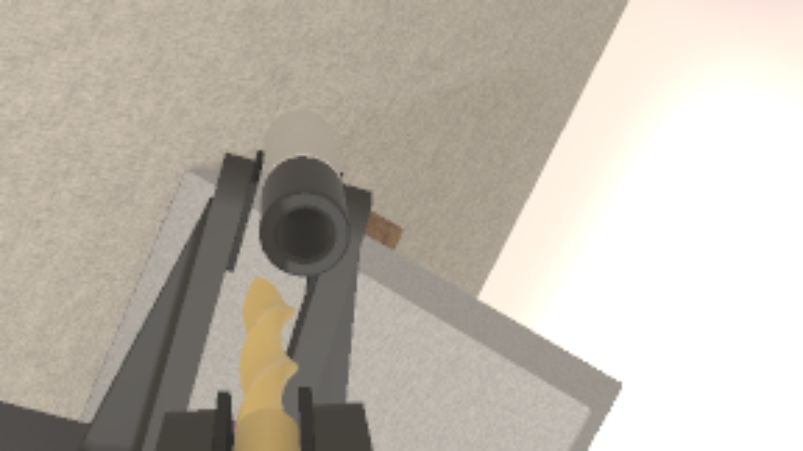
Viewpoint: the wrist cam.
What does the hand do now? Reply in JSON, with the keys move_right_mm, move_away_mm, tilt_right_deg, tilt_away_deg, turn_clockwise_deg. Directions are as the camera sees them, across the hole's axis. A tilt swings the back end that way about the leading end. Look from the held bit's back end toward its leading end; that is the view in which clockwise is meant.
{"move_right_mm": 4.5, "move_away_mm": -7.1, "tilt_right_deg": 0, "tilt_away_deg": -1, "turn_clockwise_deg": 0}
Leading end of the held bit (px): (269, 297)
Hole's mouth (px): (305, 234)
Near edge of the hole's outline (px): (304, 209)
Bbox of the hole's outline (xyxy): [278, 209, 331, 259]
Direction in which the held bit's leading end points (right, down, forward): [0.01, -0.32, 0.95]
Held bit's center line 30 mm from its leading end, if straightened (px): (266, 400)
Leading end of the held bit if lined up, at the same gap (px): (305, 242)
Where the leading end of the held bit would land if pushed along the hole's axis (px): (269, 288)
